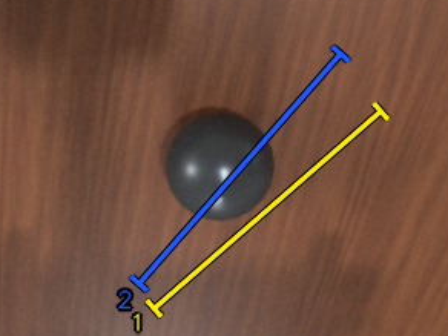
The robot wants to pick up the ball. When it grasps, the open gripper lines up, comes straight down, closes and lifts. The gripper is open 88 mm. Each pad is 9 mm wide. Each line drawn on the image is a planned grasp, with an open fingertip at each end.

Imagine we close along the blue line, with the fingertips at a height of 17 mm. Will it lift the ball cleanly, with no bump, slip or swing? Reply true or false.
true
